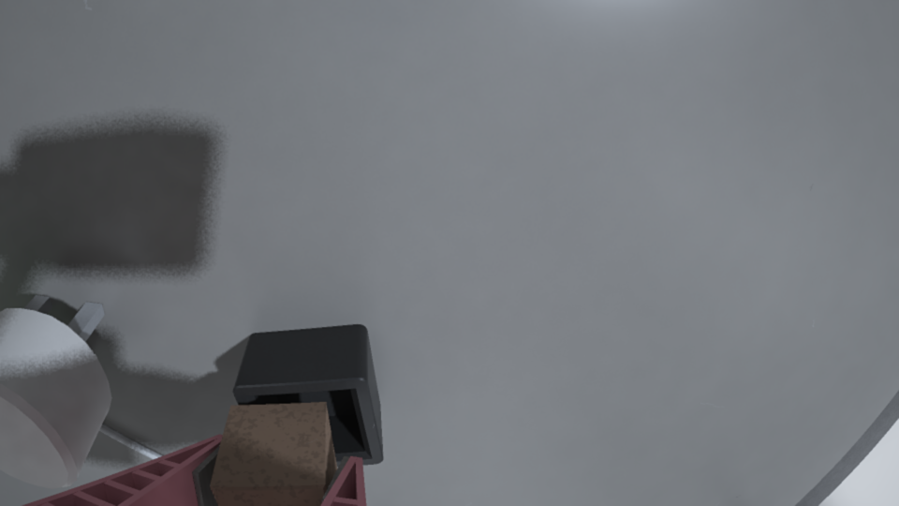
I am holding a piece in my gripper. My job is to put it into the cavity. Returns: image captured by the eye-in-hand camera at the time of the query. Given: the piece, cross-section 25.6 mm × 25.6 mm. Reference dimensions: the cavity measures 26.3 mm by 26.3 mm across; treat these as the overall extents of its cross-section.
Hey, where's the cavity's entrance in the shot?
[311, 430]
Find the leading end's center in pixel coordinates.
[286, 438]
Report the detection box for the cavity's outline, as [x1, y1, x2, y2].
[252, 393, 365, 461]
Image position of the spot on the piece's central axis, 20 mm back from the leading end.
[280, 492]
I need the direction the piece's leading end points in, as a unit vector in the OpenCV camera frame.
[-0.20, -0.35, 0.91]
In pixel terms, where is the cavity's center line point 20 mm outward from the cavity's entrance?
[306, 489]
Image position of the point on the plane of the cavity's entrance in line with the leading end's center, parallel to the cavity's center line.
[287, 432]
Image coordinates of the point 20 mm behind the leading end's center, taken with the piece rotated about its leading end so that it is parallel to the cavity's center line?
[278, 498]
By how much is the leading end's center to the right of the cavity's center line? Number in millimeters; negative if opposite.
-6.7
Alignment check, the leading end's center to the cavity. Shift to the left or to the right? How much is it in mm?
right, 6.7 mm
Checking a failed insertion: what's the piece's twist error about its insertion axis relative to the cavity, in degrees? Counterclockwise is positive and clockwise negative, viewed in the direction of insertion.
-4°
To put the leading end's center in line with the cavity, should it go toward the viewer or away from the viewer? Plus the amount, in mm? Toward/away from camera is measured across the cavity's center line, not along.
toward, 2.5 mm
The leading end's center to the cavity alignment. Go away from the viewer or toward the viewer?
toward
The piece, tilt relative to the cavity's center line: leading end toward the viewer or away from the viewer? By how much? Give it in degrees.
away, 7 degrees
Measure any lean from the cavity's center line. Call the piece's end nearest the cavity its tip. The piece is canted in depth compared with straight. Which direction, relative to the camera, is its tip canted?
Away from the camera
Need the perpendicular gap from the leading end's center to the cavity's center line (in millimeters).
7.2 mm
